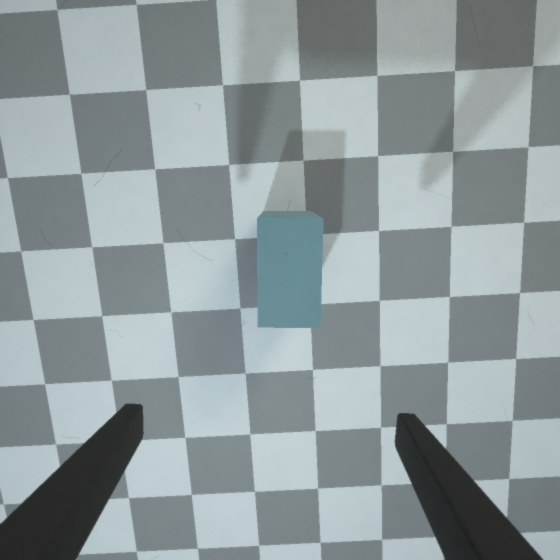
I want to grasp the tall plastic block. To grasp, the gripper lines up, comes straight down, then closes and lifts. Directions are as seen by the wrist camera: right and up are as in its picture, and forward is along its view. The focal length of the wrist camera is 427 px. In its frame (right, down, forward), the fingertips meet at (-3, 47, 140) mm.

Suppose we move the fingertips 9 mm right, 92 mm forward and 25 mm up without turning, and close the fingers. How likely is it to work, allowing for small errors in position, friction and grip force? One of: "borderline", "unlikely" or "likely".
borderline

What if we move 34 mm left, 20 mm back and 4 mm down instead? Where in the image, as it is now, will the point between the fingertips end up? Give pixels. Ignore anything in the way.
(146, 460)

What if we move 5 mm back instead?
(269, 429)

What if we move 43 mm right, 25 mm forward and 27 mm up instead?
(381, 332)

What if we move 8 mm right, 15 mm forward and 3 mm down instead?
(294, 418)

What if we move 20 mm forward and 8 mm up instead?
(271, 385)

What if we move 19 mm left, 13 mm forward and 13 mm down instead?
(217, 449)

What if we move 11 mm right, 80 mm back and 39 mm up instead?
(334, 339)

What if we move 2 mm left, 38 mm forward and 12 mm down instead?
(266, 421)
